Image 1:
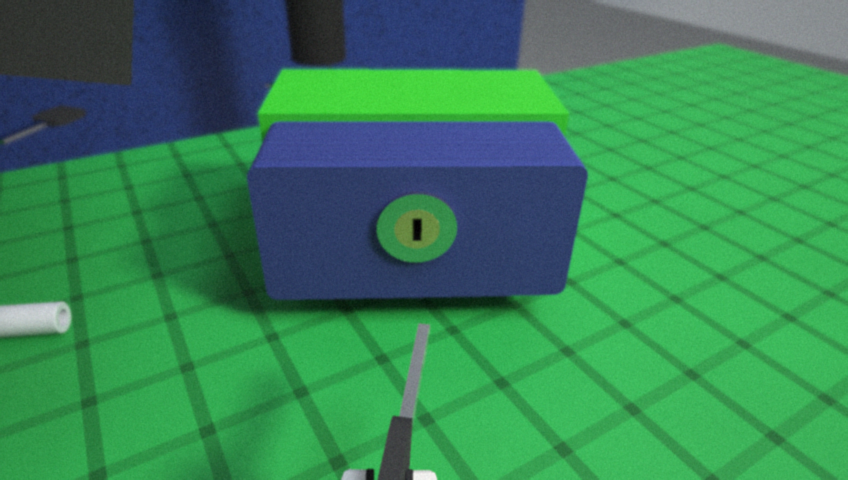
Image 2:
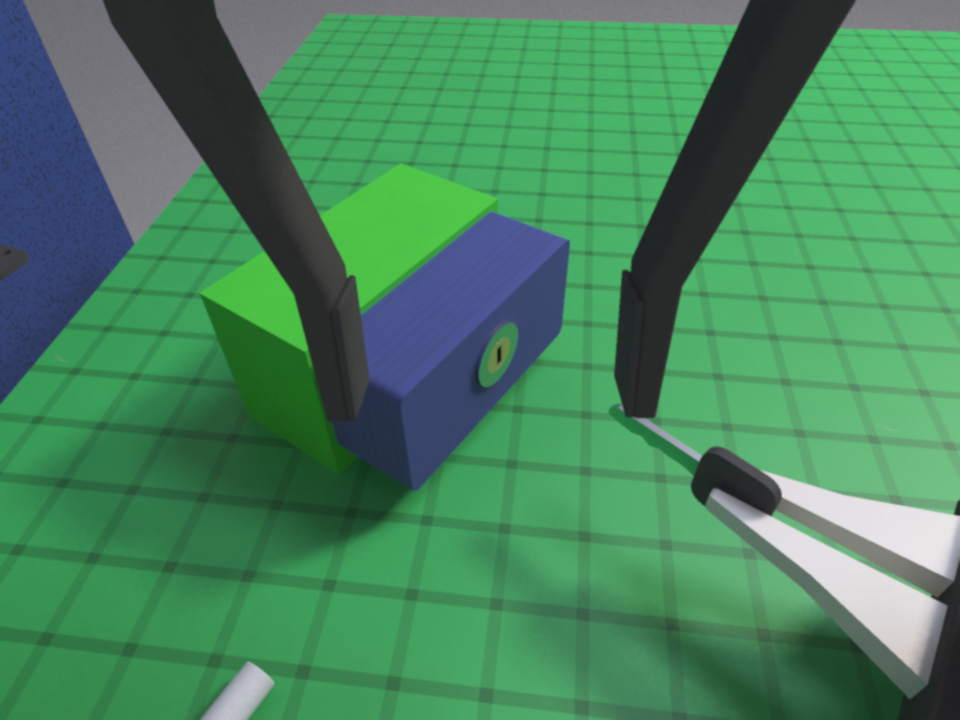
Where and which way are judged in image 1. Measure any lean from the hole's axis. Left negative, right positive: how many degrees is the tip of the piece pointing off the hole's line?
11°
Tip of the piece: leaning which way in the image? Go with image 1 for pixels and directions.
Right
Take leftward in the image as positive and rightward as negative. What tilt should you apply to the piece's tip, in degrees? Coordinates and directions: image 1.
11°
